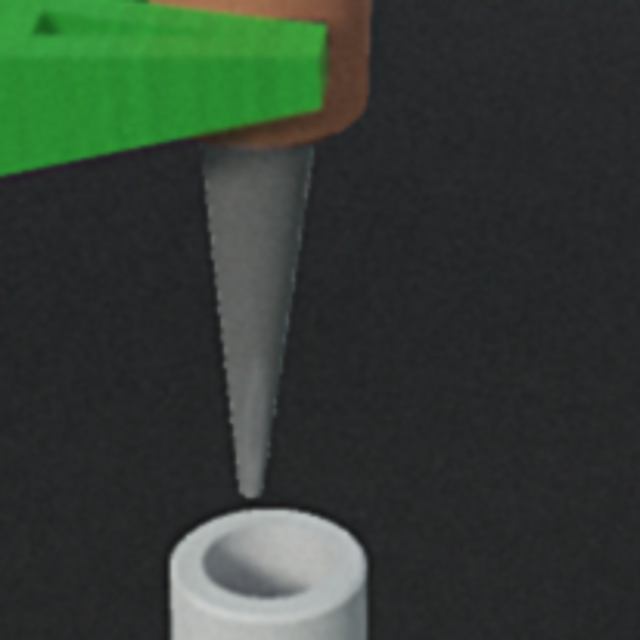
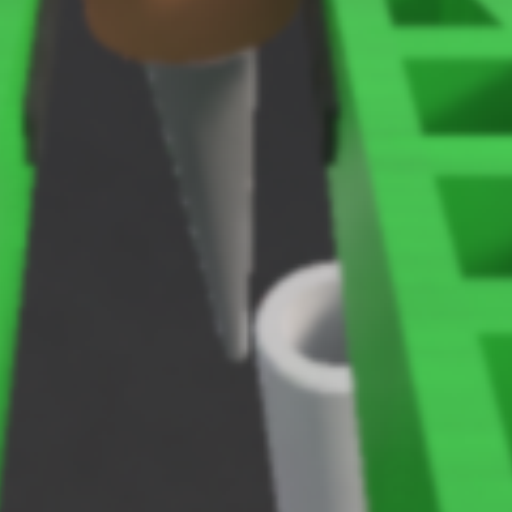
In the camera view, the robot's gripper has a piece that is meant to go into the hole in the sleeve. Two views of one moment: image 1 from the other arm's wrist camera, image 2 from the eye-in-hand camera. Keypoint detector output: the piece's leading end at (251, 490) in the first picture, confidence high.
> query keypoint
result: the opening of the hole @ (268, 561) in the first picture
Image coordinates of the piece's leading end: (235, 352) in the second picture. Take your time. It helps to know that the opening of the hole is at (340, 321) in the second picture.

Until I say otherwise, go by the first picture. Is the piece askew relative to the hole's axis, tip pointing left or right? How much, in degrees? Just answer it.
2° left

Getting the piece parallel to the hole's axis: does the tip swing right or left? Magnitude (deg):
2° right
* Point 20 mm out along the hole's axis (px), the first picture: (263, 332)
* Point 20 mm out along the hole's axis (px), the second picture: (322, 138)
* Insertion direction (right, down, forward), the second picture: [0.12, 0.87, 0.47]
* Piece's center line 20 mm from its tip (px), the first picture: (255, 272)
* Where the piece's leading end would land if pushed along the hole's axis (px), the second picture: (236, 354)
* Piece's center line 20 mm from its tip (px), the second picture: (212, 163)
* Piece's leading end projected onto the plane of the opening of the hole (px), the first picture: (251, 493)
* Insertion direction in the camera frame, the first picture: [0.02, 0.91, 0.42]

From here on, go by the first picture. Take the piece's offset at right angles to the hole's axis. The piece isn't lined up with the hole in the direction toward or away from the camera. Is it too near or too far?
Too far

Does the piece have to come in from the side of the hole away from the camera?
Yes

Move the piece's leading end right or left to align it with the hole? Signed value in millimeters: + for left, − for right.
-1

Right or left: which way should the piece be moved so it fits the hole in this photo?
right
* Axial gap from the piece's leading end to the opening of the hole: 0 mm

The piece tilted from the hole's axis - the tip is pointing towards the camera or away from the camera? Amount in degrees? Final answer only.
1° away
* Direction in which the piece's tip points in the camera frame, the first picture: [-0.01, 0.90, 0.44]
